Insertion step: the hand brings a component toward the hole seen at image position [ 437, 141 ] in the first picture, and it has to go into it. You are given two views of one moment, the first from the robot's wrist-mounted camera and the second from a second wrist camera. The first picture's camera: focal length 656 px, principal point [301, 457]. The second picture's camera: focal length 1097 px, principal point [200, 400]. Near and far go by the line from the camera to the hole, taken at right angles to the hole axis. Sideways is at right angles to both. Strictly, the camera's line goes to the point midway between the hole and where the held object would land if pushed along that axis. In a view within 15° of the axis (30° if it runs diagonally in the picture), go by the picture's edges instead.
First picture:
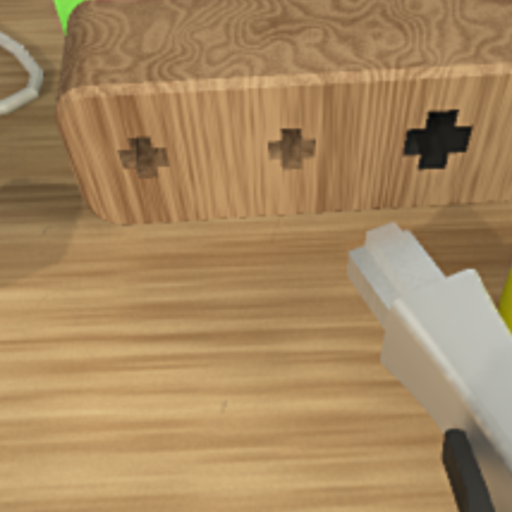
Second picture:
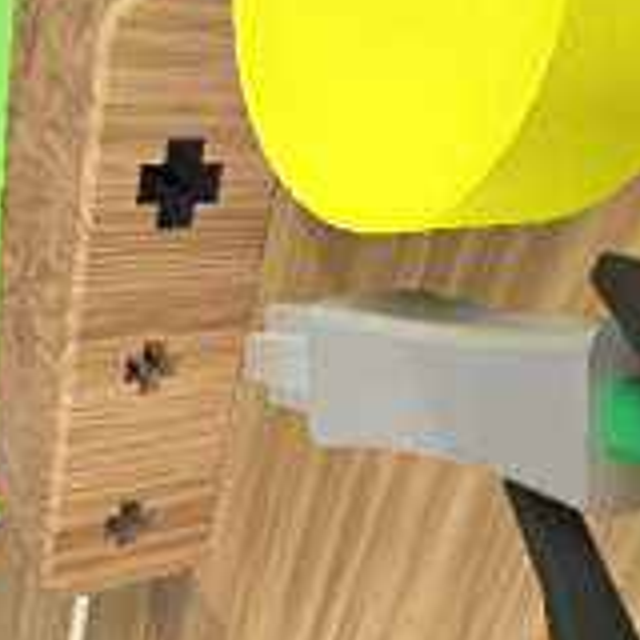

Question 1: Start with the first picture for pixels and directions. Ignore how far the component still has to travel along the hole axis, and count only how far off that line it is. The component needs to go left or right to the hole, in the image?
Right

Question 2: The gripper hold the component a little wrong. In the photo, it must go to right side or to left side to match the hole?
Right side

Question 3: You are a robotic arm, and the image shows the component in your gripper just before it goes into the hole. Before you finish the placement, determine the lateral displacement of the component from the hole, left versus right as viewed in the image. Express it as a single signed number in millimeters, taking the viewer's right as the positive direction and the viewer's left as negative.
-16.4 mm

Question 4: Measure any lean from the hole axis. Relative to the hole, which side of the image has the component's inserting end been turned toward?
Left

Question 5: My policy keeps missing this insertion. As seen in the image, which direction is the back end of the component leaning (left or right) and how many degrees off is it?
Right, 20 degrees

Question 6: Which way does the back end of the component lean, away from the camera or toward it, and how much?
Away from the camera, 7 degrees.
